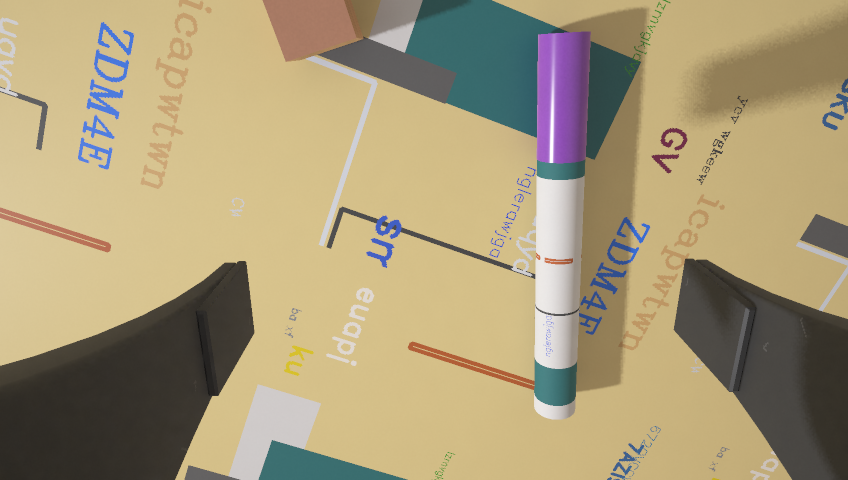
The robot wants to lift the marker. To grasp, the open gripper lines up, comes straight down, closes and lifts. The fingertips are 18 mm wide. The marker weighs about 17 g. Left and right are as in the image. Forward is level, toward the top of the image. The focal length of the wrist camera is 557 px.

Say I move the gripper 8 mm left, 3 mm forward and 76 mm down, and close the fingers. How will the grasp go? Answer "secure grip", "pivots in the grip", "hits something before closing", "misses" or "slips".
hits something before closing

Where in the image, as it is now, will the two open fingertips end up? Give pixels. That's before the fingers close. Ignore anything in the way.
(290, 196) and (563, 195)

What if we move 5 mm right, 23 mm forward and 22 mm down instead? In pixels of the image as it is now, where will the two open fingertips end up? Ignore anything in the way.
(287, 175) and (673, 173)
